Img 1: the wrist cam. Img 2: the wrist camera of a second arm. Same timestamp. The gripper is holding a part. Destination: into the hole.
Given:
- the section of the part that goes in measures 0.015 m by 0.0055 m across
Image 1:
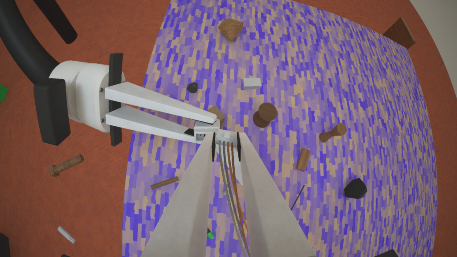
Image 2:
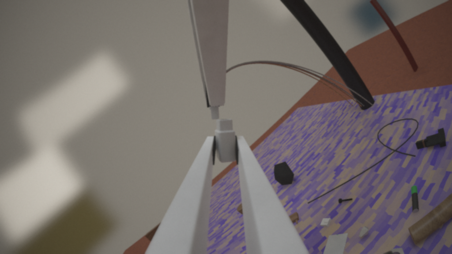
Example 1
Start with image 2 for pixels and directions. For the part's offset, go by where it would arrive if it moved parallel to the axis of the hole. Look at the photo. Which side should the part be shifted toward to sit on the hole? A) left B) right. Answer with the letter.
B
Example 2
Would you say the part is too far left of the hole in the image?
Yes
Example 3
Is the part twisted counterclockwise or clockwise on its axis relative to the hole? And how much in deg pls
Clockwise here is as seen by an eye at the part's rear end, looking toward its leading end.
Clockwise, 10°
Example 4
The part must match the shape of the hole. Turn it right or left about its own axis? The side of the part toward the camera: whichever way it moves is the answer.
Right
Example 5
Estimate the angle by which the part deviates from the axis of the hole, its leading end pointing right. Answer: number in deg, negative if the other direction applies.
+1
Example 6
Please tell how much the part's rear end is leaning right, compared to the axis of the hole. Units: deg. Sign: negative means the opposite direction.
-1
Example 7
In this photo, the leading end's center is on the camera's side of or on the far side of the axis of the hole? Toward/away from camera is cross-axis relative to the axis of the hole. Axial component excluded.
Far side
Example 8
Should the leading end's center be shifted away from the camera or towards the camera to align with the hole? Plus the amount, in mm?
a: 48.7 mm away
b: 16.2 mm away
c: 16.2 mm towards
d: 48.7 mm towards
c
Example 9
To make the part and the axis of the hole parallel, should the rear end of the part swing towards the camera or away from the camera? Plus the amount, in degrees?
Away, 3°
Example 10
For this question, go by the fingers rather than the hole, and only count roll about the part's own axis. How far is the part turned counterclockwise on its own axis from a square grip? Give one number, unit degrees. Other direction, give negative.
-12
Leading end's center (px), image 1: [226, 133]
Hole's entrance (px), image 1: [205, 137]
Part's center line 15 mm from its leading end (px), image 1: [226, 141]
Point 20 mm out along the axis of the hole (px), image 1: [203, 148]
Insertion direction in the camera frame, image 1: [-0.02, -0.37, 0.93]
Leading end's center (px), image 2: [215, 118]
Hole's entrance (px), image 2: [223, 119]
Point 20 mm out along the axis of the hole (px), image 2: [222, 91]
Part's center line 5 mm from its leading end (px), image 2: [215, 112]
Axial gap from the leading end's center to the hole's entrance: 0.5 mm
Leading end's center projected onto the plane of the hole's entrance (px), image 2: [215, 119]
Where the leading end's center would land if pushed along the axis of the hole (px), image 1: [226, 133]
